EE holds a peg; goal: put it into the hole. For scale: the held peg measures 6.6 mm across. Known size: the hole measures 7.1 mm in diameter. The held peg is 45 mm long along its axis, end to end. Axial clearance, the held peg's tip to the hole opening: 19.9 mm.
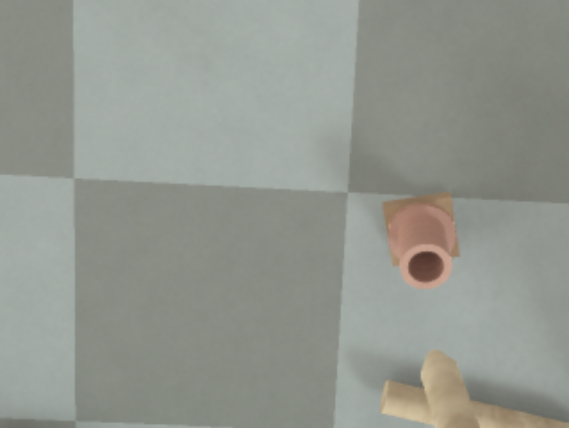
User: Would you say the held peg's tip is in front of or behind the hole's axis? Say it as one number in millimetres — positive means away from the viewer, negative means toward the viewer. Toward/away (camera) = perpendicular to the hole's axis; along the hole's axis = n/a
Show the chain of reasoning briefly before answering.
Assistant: Tip at (434, 356), hole at (426, 266)
Gap along the axis ≈ 19.9 mm
Pushed straight in, it lands at (426, 286)
Its miss has a component of 19.6 px away from the viewer
Scale that way ≈ 4.38 px/mm
Offset = 19.6 / 4.38 = 4.5 mm
=> 4.5

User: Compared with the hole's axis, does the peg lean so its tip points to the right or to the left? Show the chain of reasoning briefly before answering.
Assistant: Tip at (434, 356)
10 mm back along its center line: (448, 397)
If it were straight, that would be at (439, 399)
The difference has a component of 8.6 px to the right
At about 6.12 px/mm, that's 8.6 / 6.12 = 1.4 mm
Its back end leans asin(1.4 / 10) = 8° that way, so its tip points to the left
=> Left
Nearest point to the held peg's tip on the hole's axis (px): (434, 334)
